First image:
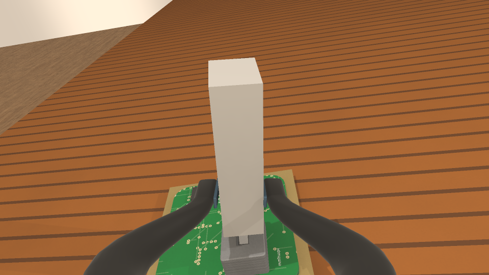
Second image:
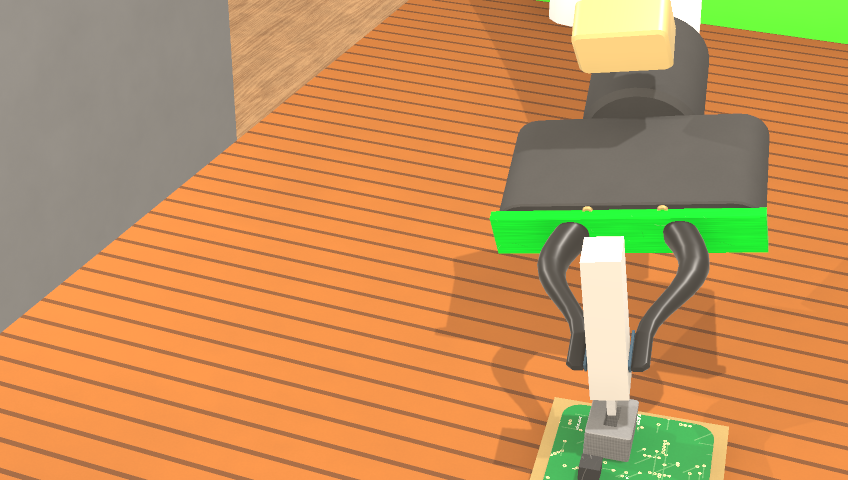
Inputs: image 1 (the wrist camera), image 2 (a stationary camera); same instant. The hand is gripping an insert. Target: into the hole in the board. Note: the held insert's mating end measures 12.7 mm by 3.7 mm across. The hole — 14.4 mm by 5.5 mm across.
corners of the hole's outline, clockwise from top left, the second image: (608, 404), (621, 406), (616, 426), (603, 424)
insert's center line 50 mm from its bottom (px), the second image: (605, 306)
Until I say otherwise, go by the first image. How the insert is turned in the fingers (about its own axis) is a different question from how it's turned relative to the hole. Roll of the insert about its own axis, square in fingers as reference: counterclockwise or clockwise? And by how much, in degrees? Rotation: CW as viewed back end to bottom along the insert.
counterclockwise, 4.4 degrees
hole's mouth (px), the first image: (242, 231)
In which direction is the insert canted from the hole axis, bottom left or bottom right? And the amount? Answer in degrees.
left, 7.9 degrees
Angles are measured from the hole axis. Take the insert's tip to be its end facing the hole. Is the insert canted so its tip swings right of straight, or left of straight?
Left
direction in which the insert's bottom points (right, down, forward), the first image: [0.04, 0.84, 0.55]
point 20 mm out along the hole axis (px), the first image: (233, 199)
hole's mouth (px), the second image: (612, 415)
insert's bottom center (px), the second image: (612, 407)
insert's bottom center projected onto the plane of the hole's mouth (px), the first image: (243, 236)
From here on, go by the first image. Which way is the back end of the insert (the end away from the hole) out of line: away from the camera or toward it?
Toward it
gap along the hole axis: 2 mm
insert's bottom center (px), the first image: (242, 233)
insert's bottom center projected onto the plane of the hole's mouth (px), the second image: (612, 411)
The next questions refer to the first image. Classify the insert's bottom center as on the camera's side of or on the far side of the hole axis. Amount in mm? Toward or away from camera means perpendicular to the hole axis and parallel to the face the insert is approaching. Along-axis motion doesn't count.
camera's side, 3 mm
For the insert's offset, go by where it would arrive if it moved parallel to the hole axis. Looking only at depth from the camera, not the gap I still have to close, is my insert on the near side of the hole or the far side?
It's on the near side.
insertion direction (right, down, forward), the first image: [0.18, 0.83, 0.52]
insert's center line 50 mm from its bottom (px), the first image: (237, 139)
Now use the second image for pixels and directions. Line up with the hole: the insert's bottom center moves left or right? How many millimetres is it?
0 mm
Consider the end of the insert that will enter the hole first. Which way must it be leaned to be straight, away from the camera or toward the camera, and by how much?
Away from the camera, 1.6°
